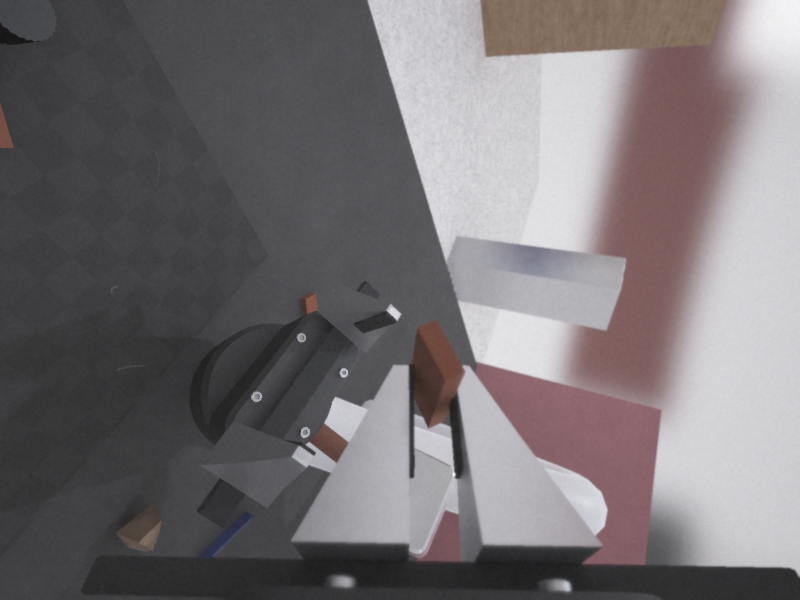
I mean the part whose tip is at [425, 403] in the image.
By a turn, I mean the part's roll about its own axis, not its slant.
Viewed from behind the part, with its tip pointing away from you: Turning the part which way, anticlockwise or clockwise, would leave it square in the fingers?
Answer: clockwise
